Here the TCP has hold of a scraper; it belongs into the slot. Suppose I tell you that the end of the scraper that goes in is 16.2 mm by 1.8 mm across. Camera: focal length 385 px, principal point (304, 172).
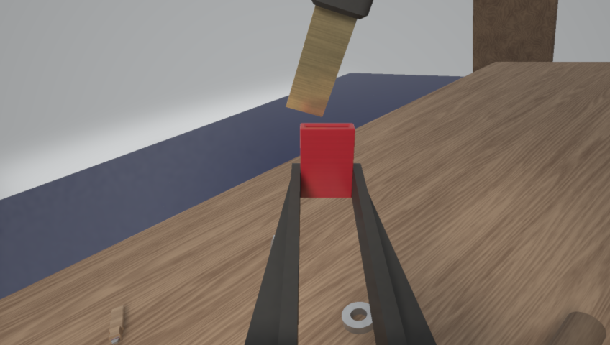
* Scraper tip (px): (304, 111)
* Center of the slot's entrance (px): (327, 125)
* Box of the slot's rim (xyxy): [305, 124, 349, 126]
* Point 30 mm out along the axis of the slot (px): (329, 49)
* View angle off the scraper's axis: 65°
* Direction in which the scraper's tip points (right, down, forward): [-0.28, 0.78, 0.56]
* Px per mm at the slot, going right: 2.4
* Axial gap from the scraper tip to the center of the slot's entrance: 4 mm
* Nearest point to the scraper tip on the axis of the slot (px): (327, 117)
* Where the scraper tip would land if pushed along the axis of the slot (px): (304, 119)
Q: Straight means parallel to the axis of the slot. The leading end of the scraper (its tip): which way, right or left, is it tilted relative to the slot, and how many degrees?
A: Left, 17°
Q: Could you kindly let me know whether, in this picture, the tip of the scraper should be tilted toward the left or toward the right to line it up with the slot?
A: The tip should be tilted toward the right.
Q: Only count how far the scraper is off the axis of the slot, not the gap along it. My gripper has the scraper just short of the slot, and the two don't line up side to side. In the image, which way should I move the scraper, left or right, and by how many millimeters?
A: Right, 10 mm
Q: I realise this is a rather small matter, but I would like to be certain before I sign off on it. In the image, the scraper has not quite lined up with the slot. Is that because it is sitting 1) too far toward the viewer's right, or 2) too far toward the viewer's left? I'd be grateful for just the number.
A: 2
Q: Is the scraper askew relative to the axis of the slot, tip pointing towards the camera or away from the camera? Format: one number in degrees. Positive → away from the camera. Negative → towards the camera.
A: 11
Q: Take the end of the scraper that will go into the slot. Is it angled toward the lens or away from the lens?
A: Away from the lens
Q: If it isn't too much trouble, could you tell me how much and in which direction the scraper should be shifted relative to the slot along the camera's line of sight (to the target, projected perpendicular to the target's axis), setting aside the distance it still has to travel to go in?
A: 9 mm toward the camera
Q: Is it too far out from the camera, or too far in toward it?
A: Too far out from the camera, 9 mm.
